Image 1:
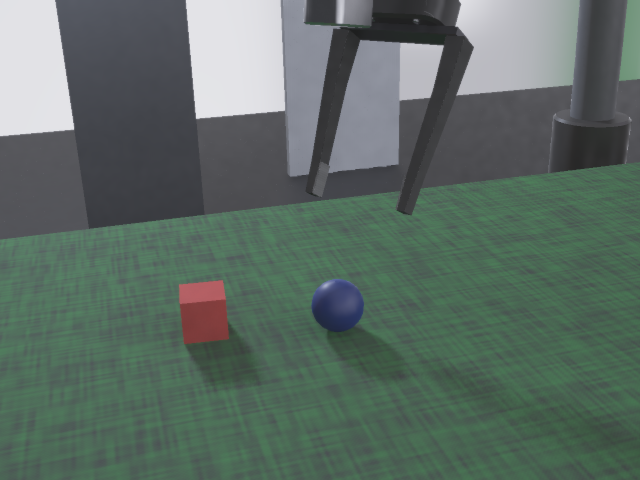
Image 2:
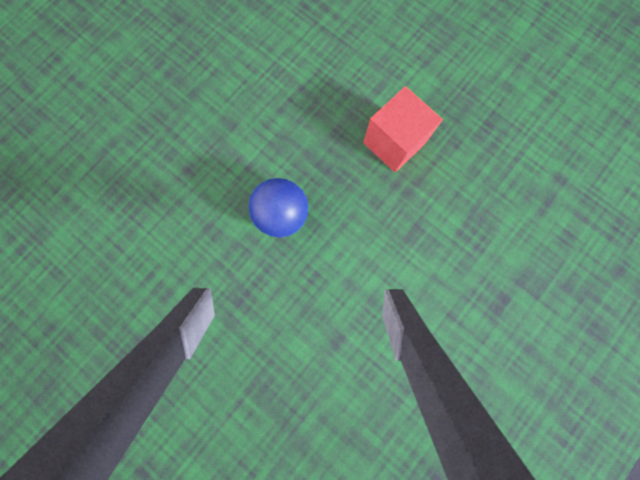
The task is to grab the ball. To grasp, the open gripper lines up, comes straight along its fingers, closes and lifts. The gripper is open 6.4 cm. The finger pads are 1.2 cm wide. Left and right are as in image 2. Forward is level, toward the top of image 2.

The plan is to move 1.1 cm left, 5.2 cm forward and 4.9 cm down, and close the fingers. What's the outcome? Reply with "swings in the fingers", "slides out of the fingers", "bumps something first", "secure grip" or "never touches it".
secure grip

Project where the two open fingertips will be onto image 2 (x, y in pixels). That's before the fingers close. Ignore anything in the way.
(230, 203) and (343, 204)
